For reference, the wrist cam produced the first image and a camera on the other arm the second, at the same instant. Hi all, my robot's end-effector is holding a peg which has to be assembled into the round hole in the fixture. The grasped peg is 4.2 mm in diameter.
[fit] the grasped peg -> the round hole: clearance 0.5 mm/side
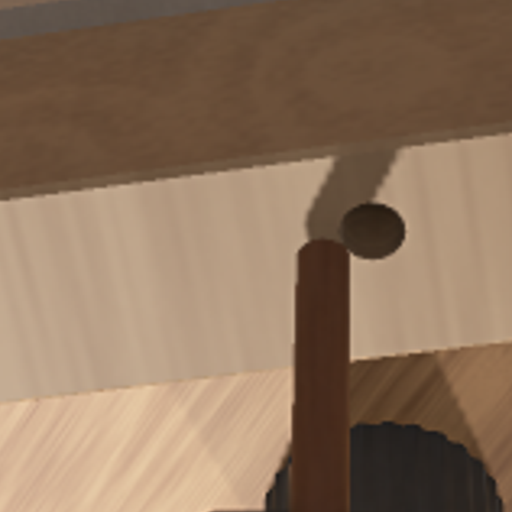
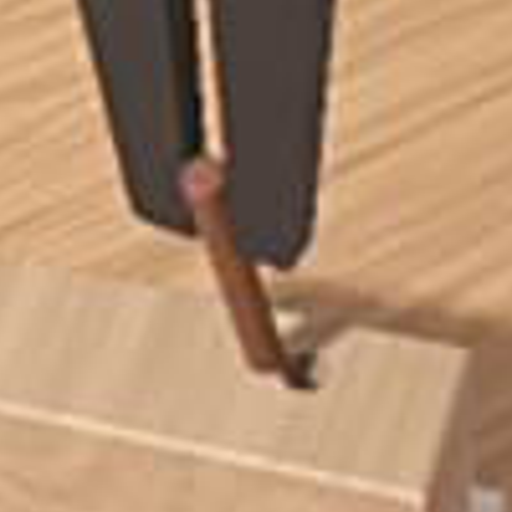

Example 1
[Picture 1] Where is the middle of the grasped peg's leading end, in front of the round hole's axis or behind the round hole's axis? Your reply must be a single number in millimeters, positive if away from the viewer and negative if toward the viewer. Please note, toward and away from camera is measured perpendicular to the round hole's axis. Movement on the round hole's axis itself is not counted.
1.0

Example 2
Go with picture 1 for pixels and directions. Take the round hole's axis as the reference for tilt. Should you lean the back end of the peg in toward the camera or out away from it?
toward

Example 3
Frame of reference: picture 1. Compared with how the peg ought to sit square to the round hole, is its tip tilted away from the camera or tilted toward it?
Toward it
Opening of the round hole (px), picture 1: (372, 231)
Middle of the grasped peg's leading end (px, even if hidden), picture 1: (323, 253)
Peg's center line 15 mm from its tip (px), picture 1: (321, 397)
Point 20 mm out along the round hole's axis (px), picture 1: (374, 374)
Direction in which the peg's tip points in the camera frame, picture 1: [0.03, -0.73, 0.69]
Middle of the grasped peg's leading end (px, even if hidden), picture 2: (266, 358)
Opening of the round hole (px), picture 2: (305, 372)
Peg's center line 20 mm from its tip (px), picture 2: (235, 269)
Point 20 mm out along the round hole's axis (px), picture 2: (298, 244)
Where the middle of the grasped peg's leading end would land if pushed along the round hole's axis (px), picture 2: (267, 368)
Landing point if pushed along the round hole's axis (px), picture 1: (323, 242)

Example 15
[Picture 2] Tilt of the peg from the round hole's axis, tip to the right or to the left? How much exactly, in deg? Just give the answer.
7 degrees right

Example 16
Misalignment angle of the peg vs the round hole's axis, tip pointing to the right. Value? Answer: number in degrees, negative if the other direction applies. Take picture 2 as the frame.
7

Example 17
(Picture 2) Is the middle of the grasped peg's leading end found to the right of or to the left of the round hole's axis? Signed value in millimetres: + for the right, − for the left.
-3.9

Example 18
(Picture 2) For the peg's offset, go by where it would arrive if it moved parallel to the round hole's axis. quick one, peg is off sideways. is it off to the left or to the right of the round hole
to the left
